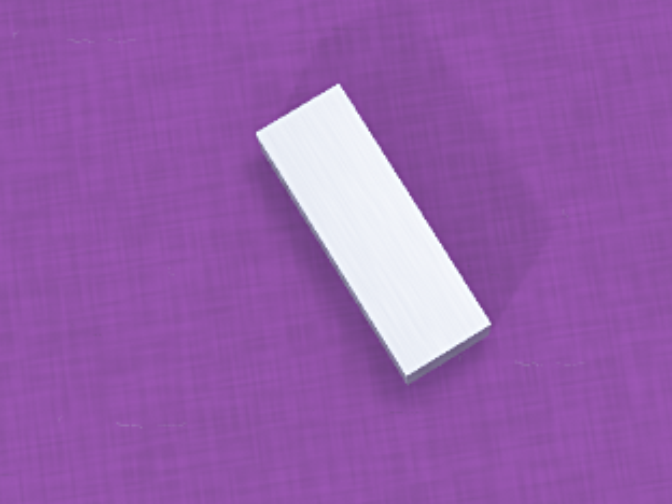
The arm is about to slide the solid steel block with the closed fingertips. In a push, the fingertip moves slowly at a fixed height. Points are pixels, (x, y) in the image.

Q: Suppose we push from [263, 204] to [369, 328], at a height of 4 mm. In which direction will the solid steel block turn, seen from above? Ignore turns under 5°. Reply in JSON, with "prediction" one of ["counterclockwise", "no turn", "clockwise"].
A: {"prediction": "no turn"}
